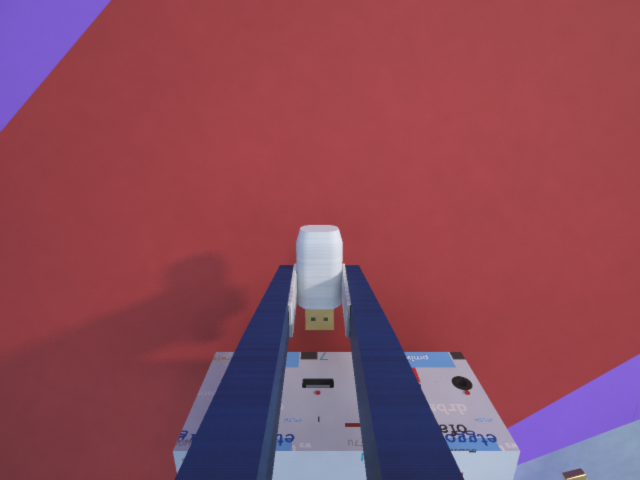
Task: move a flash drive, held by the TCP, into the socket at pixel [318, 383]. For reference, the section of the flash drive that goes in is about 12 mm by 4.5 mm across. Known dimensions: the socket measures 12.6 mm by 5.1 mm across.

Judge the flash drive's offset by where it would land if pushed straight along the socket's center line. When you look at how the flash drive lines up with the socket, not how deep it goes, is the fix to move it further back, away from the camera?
No
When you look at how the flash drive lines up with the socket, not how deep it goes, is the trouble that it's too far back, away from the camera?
Yes
